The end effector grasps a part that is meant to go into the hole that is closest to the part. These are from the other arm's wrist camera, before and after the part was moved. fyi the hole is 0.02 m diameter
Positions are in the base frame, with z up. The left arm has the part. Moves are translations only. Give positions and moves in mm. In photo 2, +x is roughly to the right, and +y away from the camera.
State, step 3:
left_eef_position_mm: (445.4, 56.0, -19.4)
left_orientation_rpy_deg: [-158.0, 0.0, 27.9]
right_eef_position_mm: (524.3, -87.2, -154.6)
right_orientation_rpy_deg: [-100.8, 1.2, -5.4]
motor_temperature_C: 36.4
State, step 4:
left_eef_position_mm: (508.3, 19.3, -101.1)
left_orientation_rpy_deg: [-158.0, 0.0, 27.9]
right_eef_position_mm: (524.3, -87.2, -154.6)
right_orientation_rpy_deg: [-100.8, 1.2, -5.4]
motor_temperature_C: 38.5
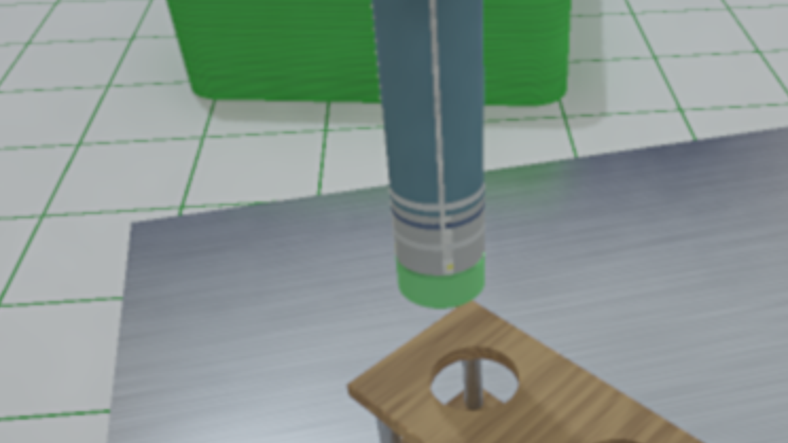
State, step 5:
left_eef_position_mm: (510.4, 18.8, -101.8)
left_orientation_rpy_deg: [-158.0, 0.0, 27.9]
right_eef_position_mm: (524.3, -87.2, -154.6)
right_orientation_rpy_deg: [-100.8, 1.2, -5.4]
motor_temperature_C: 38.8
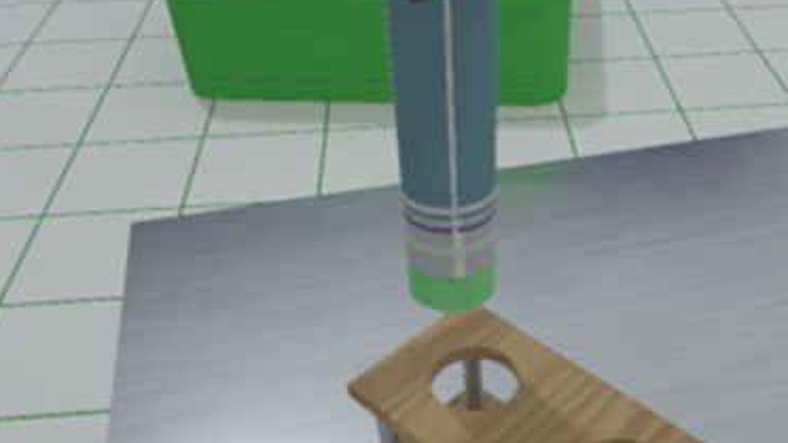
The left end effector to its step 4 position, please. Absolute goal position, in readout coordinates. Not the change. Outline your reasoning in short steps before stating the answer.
Now at (510.4, 18.8, -101.8)
Move by (-2.1, 0.5, 0.7)
x: 510.4 - 2.1 = 508.3
y: 18.8 + 0.5 = 19.3
z: -101.8 + 0.7 = -101.1
Final answer: (508.3, 19.3, -101.1)
